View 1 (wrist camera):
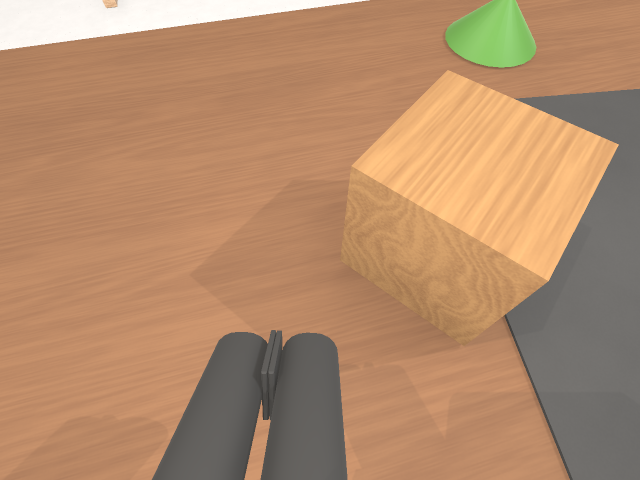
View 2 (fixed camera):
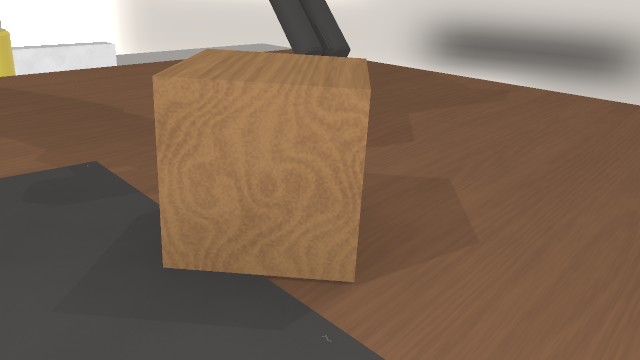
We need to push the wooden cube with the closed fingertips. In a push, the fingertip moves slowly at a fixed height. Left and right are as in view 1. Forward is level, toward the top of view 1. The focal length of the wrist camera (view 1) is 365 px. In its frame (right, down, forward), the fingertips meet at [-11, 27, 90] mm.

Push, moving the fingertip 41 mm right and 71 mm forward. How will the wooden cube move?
It slides, and turns clockwise by about 30° (seen from above).

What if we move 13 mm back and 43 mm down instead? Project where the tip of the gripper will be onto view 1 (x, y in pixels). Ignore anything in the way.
[286, 423]

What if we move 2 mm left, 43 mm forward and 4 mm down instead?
[279, 215]
